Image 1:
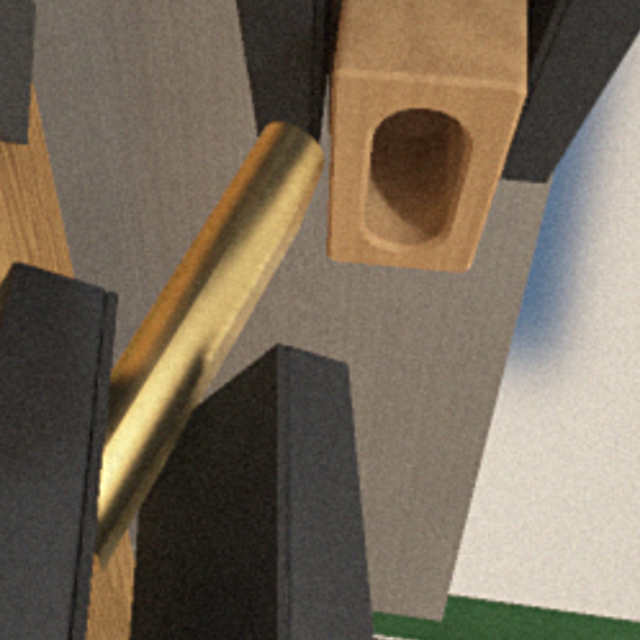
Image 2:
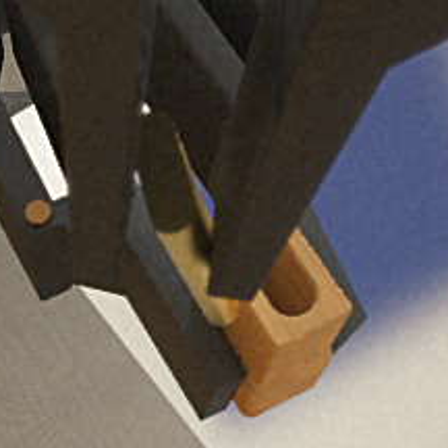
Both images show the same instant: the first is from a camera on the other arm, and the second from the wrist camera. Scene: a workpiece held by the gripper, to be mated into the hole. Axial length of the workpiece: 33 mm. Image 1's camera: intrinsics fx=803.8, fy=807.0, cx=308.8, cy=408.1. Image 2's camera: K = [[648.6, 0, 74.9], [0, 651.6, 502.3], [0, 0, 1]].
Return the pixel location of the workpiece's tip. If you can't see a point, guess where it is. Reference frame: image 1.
[281, 185]
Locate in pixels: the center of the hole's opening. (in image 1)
[411, 189]
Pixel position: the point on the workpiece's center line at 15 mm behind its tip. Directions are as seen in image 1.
[194, 330]
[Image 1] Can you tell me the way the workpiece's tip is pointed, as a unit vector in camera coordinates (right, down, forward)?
[0.43, -0.83, 0.35]
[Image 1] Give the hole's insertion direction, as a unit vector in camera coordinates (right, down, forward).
[0.11, -0.91, 0.41]
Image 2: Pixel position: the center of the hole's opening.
[276, 270]
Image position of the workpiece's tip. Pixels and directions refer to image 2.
[213, 280]
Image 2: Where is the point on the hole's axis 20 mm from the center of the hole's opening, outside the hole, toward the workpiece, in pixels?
[307, 184]
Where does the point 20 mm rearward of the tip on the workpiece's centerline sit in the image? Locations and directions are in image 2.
[186, 224]
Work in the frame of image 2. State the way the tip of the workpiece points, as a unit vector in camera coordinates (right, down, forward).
[0.37, 0.05, 0.93]
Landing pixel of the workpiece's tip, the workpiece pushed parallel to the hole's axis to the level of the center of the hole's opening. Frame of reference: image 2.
[211, 289]
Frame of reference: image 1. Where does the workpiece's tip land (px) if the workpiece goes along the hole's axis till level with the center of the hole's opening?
[285, 160]
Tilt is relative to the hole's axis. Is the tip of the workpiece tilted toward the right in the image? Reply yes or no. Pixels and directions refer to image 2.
yes
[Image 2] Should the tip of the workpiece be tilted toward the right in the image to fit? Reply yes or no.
no
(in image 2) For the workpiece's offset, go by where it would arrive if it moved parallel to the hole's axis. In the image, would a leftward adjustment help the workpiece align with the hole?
No
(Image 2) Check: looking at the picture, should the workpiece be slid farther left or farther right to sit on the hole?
Farther right
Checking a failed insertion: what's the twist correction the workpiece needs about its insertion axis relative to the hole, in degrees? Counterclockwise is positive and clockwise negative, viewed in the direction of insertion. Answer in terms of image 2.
14.0°
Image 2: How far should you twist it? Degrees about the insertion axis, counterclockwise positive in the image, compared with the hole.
+14.0
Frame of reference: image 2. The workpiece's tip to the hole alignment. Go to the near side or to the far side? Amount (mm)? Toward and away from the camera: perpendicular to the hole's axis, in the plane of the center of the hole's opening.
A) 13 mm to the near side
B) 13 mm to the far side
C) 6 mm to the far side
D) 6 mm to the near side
C
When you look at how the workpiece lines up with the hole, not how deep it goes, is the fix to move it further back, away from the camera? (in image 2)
Yes
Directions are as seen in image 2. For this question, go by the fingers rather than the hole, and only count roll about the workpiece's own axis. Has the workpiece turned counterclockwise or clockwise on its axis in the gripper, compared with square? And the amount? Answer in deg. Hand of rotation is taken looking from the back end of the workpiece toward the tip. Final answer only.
23.3° counterclockwise
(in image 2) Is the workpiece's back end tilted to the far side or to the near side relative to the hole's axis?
near side
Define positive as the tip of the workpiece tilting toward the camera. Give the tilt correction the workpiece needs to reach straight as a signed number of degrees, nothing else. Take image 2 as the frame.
14.2
